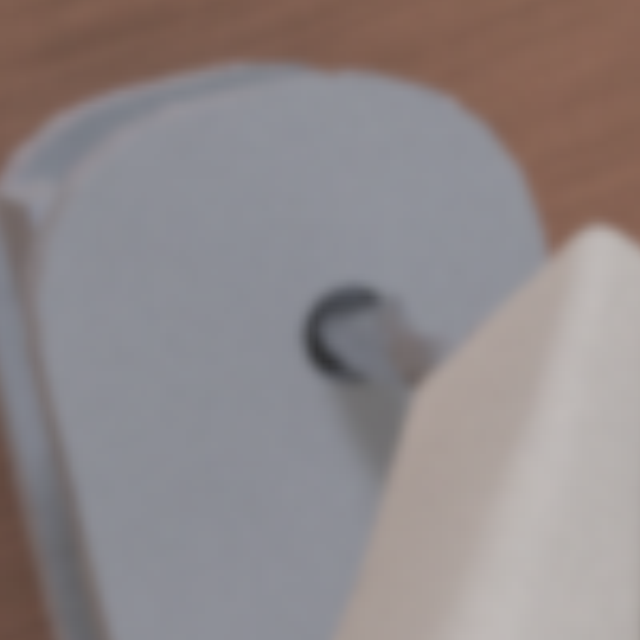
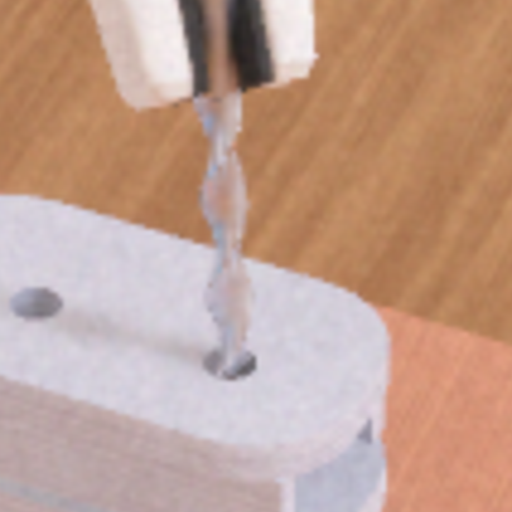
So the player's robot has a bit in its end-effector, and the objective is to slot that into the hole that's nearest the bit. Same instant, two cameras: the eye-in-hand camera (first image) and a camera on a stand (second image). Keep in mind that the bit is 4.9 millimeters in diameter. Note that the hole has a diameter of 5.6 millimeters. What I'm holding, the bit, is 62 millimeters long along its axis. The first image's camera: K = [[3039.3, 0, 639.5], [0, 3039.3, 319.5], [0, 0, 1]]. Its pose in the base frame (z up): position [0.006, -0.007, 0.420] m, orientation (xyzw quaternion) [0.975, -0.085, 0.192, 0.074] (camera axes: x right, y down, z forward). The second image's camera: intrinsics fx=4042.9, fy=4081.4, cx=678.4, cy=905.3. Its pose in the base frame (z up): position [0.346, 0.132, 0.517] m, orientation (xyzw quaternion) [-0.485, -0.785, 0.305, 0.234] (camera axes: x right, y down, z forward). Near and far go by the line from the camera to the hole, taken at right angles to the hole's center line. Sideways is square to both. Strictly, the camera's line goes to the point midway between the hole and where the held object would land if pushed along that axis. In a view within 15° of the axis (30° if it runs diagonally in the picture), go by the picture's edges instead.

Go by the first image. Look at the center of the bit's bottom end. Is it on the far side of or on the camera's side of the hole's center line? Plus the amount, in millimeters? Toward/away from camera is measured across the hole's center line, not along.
0 mm
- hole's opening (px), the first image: (351, 335)
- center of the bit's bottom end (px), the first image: (357, 324)
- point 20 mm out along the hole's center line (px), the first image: (471, 381)
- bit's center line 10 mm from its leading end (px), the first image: (420, 350)
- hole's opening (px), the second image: (230, 362)
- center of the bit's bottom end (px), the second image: (232, 364)
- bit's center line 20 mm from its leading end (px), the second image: (223, 204)
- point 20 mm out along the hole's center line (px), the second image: (228, 202)
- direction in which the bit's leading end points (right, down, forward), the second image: [-0.03, 0.70, 0.72]
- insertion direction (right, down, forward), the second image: [-0.07, 0.71, 0.70]
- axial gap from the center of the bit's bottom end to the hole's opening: 0 mm
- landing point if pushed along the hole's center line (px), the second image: (232, 366)
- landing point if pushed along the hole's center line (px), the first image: (356, 324)
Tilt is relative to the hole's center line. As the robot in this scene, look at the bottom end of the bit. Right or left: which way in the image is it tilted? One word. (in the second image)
right
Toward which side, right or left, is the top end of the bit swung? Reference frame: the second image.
left
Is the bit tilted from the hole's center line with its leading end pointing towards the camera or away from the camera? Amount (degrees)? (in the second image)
1° away
